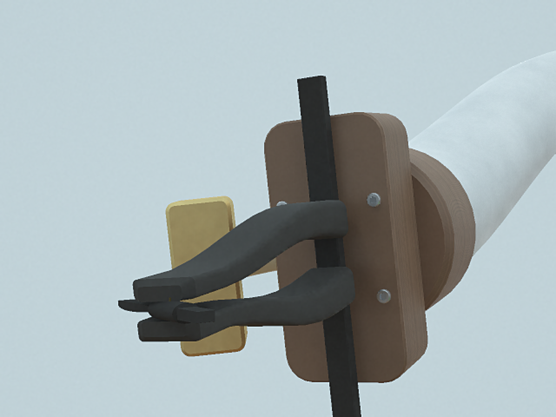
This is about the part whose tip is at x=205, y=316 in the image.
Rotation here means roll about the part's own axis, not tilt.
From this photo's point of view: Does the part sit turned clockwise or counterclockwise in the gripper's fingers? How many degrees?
5° clockwise
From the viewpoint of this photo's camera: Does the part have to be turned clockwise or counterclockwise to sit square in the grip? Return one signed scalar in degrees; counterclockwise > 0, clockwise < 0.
5
